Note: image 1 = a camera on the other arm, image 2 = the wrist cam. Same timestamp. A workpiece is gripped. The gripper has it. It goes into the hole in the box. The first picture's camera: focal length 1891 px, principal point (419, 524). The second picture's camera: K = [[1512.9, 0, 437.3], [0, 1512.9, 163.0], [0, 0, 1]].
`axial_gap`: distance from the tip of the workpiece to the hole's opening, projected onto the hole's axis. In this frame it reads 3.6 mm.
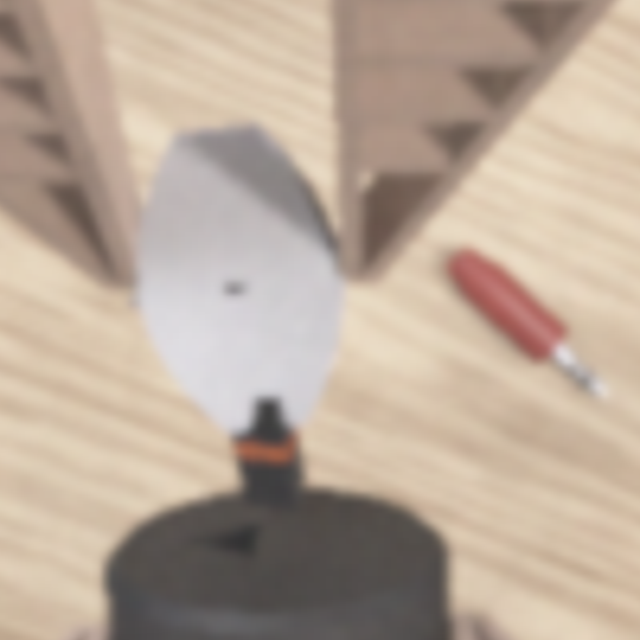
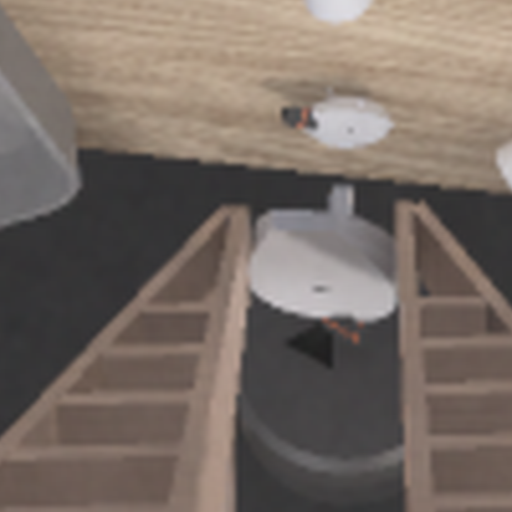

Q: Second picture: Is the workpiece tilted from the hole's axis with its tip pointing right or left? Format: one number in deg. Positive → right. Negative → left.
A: 7
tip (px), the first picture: (283, 500)
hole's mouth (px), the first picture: (232, 539)
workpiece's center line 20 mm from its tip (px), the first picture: (243, 285)
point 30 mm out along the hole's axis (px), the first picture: (213, 209)
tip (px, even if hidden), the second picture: (352, 331)
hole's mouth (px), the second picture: (316, 342)
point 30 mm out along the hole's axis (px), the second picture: (304, 245)
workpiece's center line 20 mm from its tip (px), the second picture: (325, 269)
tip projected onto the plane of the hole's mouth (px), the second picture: (353, 341)
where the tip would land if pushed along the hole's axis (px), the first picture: (285, 538)
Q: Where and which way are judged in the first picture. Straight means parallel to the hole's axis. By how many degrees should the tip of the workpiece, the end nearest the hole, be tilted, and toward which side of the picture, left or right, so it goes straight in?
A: 7° to the left
